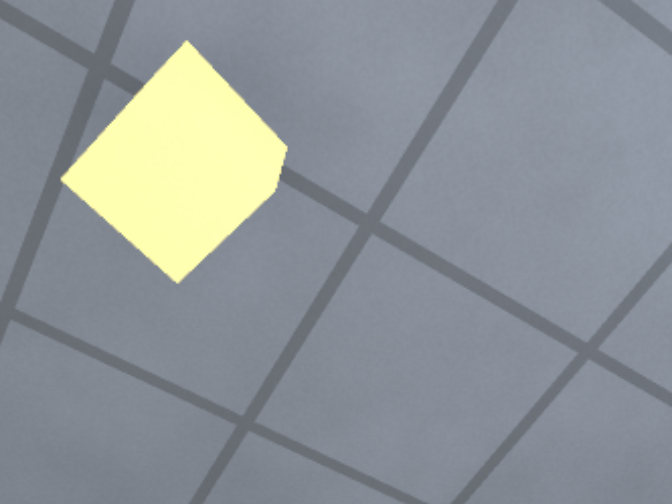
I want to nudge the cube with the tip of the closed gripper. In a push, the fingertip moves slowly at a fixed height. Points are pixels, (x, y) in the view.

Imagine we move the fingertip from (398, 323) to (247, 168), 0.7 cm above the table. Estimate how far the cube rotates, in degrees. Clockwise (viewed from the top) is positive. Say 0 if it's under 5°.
-24
